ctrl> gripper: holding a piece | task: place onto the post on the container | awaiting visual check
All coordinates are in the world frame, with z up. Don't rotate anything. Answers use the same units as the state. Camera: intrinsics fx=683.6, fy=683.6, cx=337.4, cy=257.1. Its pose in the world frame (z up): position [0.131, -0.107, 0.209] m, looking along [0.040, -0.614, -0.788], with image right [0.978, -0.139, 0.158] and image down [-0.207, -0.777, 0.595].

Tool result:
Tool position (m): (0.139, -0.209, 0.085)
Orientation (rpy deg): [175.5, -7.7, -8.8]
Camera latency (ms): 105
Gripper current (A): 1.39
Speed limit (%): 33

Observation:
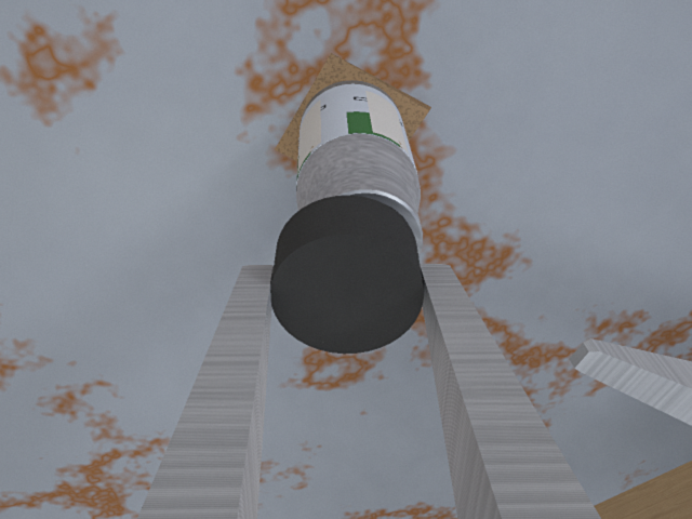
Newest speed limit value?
33%
